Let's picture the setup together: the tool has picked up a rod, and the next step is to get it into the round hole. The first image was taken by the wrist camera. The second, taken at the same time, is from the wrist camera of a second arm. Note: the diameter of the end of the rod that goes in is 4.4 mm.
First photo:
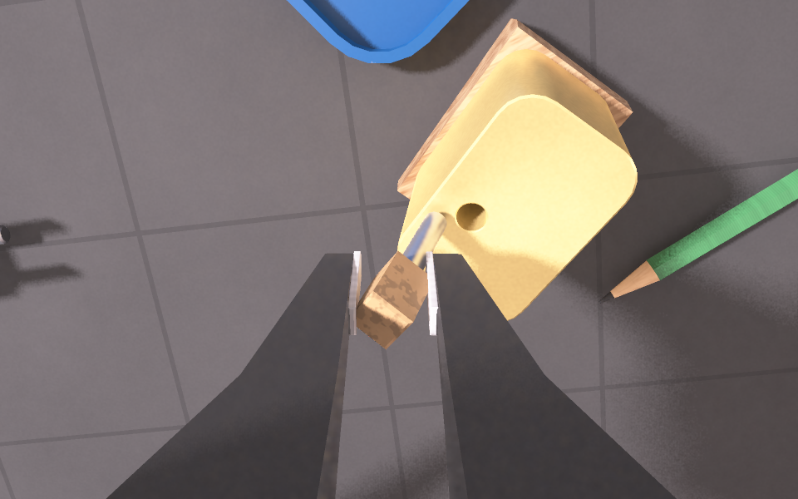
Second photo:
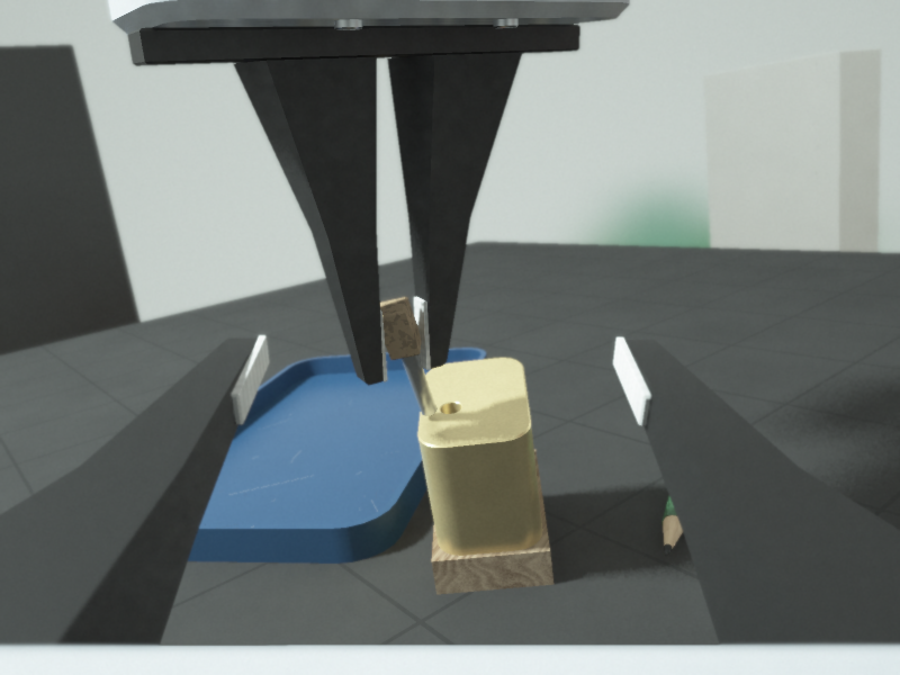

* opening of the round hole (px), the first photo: [471, 217]
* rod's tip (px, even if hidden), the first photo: [436, 220]
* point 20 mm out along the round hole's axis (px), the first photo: [467, 271]
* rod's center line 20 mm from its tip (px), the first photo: [405, 276]
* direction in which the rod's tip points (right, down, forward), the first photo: [0.30, -0.49, 0.82]
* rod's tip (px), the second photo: [430, 412]
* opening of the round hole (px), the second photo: [451, 407]
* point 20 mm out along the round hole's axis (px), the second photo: [440, 340]
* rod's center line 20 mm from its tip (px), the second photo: [407, 351]
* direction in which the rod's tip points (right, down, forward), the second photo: [0.27, 0.81, 0.52]
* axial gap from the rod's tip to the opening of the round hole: 1 mm
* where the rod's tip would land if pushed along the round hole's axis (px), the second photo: [430, 417]
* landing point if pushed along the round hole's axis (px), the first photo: [437, 217]
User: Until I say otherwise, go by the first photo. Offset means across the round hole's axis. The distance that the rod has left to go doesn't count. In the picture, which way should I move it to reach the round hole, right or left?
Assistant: right
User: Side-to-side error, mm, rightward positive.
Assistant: -6 mm
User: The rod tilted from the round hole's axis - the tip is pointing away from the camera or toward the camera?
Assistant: toward
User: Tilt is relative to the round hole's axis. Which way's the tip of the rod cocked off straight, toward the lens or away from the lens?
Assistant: Toward
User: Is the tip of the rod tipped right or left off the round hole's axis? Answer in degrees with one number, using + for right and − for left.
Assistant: 9.9
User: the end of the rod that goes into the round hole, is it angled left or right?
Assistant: right
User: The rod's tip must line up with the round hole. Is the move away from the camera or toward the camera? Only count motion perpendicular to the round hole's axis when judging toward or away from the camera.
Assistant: toward
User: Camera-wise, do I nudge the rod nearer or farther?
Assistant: nearer
